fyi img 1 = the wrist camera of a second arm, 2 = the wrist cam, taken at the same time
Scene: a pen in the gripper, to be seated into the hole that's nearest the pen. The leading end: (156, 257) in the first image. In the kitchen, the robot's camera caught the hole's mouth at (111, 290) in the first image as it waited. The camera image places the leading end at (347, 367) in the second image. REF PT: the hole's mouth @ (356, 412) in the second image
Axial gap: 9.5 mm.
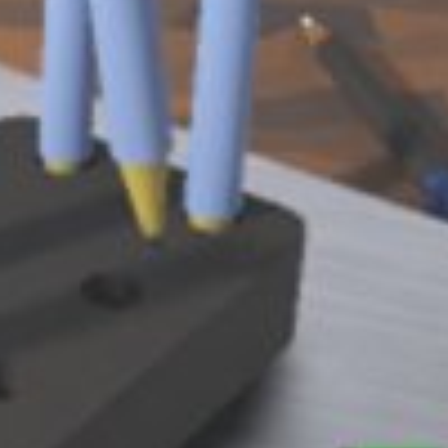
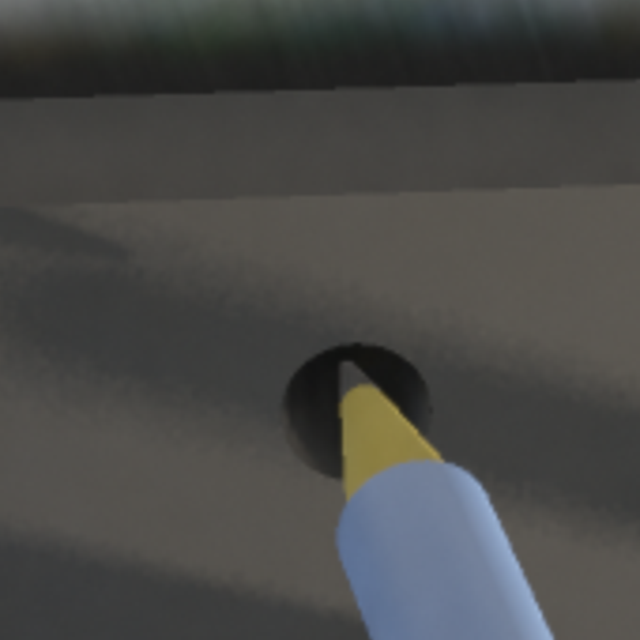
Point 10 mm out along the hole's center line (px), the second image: (360, 471)
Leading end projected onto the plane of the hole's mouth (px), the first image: (152, 304)

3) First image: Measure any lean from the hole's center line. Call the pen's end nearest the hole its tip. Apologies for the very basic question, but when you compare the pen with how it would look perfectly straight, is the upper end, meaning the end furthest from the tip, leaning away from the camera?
No
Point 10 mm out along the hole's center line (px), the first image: (114, 240)

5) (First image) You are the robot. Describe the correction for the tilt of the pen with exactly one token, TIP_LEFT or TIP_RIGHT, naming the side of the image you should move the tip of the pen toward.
TIP_LEFT
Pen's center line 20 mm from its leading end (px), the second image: (407, 511)

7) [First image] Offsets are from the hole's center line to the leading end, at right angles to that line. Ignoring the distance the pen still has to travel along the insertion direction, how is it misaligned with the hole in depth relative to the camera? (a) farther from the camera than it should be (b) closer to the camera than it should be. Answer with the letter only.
b

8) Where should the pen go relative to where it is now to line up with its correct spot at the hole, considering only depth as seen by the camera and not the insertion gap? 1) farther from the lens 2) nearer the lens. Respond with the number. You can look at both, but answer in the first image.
1
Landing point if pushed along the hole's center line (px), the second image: (343, 314)
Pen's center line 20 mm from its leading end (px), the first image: (143, 158)

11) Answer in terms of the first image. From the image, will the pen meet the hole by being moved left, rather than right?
Yes

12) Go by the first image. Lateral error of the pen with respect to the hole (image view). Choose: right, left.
Right

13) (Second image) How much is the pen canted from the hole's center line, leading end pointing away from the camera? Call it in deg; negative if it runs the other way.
-6

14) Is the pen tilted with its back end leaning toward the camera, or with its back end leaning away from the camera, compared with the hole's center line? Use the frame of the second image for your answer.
Away

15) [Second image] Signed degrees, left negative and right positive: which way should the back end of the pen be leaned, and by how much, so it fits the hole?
-10°

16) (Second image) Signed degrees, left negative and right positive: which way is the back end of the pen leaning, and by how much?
+10°

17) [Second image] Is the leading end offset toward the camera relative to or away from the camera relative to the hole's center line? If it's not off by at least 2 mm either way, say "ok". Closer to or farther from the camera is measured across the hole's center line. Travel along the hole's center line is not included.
Toward

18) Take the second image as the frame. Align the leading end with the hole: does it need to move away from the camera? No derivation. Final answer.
Yes
